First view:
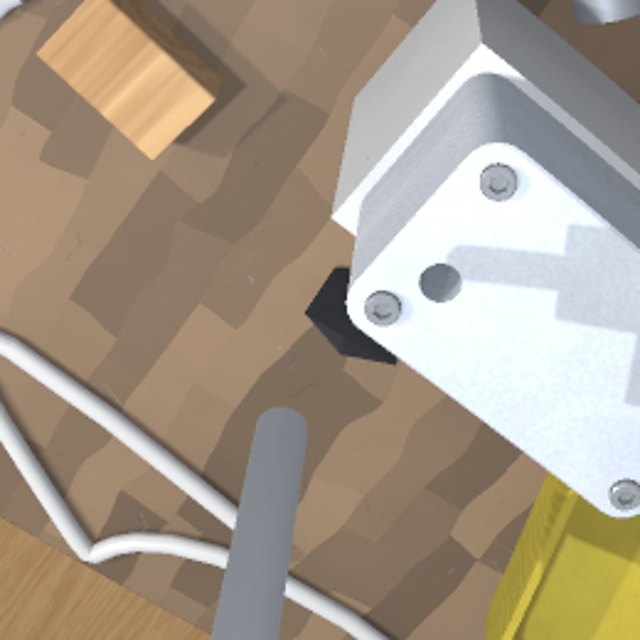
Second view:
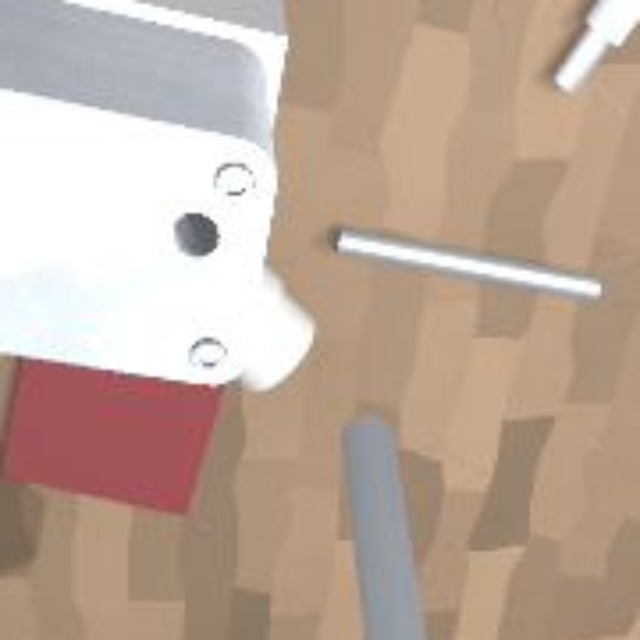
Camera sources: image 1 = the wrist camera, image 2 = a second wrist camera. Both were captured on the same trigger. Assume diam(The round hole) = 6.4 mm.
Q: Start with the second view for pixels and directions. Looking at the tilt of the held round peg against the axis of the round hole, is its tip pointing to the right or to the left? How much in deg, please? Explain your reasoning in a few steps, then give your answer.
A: Tip at (366, 435)
30 mm back along its center line: (392, 621)
If it were straight, that would be at (394, 612)
The difference has a component of 2.5 px to the left
At about 10.52 px/mm, that's 2.5 / 10.52 = 0.2 mm
Its tail end leans asin(0.2 / 30) = 0° that way
So: 0°
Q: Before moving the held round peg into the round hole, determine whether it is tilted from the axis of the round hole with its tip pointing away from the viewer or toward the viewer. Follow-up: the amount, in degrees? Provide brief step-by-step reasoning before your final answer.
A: If it were straight, the held round peg would be seen about 34° from end-on
It's seen about 36° from end-on
Its tail end leans 36 - 34 = 2° away from the viewer, so its tip points toward the viewer
So: toward, 2°
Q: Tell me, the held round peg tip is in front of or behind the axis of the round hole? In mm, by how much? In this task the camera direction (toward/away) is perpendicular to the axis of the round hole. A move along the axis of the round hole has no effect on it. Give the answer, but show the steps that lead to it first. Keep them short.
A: The second view: tip at (366, 435), round hole at (195, 235)
The first view: tip at (282, 427), round hole at (440, 283)
Let g be the gap along the axis, d the offset away from the second view's camera, and s the offset to the right in the second view
s ≈ 18.6 mm
In the second view it looks 19.7 mm out along the axis: 0.43 g + 0.9 d - 0.1 s = 19.7
In the first view it looks 15.8 mm out along the axis: 0.42 g - 0.81 d - 0.4 s = 15.8
Solving: g = 52.8 mm, d = -1.3 mm
So: in front, 1.3 mm
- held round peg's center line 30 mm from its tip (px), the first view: (252, 593)
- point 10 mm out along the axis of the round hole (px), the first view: (440, 313)
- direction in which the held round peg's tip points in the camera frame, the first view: [0.12, -0.53, 0.84]
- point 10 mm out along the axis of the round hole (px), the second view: (195, 269)
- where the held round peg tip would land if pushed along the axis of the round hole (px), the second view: (332, 222)
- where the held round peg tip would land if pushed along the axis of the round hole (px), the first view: (322, 238)
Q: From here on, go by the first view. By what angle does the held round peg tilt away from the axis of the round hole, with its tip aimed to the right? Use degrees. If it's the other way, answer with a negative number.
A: -1
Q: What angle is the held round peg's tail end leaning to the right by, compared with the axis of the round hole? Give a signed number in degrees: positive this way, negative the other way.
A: 1
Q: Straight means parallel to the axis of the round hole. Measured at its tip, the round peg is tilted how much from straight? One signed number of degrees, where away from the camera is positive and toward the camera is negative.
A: +2°
